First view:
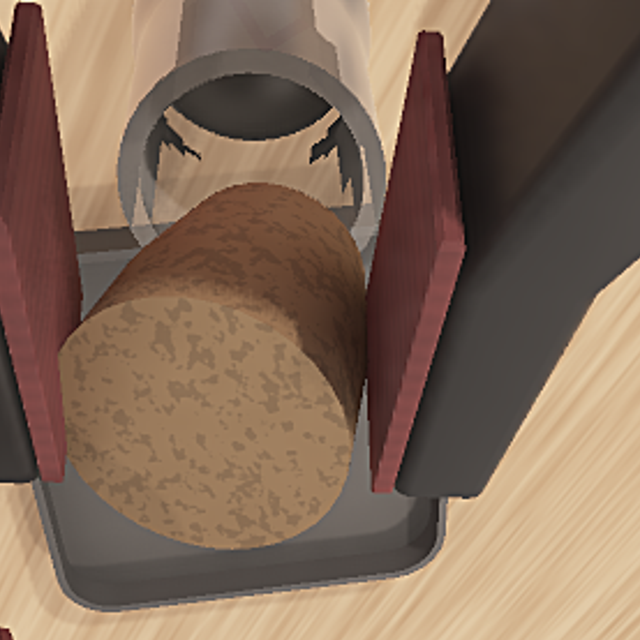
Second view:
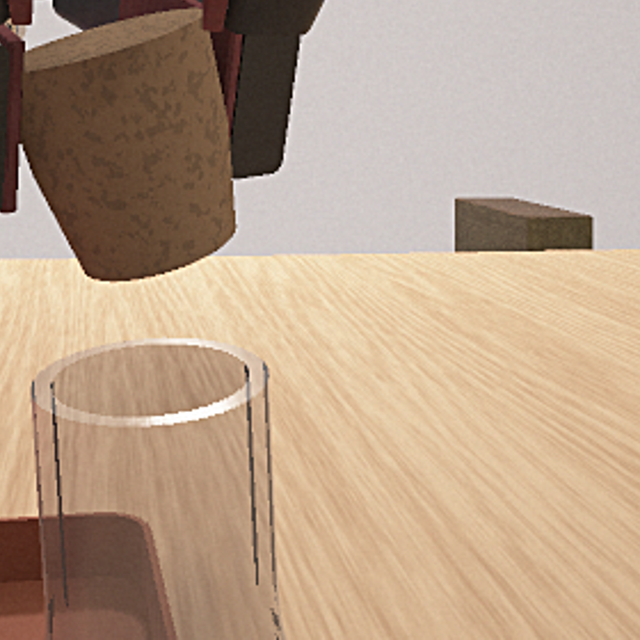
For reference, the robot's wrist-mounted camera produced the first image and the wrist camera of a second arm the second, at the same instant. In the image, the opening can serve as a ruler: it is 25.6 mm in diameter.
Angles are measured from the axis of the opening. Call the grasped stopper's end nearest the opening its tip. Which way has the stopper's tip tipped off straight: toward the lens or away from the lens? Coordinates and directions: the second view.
Away from the lens, by 6°.
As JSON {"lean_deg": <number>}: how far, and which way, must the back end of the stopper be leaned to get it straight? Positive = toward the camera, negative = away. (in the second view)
{"lean_deg": -6}
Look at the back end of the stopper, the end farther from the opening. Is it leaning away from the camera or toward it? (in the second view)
Toward it
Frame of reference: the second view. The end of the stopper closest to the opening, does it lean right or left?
It leans right.
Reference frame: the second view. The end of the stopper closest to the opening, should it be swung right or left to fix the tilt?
It should be swung left.
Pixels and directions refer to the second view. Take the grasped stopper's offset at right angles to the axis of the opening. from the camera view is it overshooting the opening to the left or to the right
to the right
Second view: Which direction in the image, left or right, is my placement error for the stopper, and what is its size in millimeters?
Right, 2.1 mm
